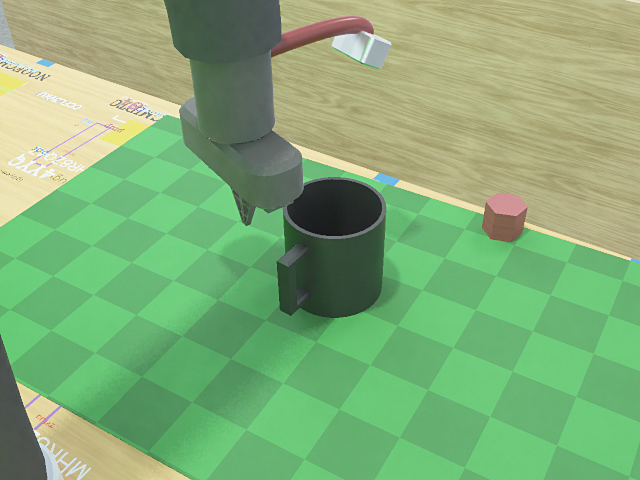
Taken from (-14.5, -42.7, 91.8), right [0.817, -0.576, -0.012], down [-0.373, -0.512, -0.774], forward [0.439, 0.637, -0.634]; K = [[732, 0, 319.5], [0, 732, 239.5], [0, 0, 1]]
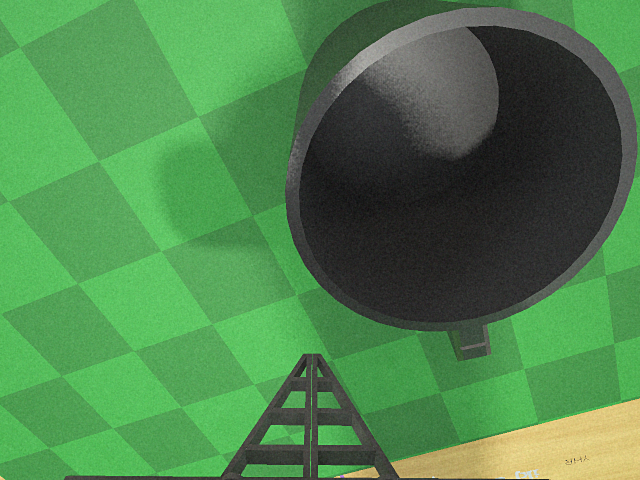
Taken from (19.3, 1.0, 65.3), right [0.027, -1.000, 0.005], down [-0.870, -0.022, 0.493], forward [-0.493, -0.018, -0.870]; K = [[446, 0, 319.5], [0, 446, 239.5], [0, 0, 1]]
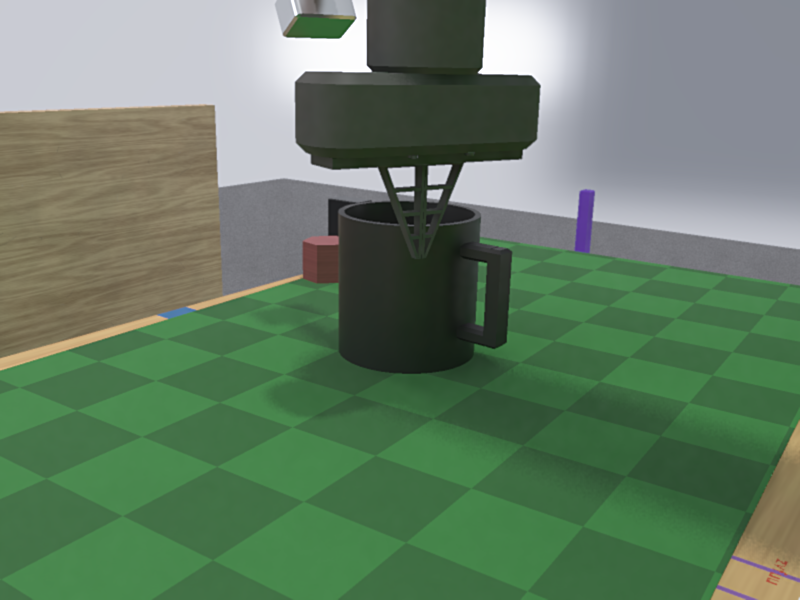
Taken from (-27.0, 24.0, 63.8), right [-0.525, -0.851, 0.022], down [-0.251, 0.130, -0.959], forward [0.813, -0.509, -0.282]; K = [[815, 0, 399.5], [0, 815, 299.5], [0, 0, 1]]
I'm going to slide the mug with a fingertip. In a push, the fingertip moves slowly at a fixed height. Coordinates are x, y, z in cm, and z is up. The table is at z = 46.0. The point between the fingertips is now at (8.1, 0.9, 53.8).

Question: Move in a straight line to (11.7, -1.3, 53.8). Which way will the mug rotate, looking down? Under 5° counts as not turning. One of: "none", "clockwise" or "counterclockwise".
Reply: none

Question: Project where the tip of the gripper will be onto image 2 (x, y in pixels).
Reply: (388, 271)
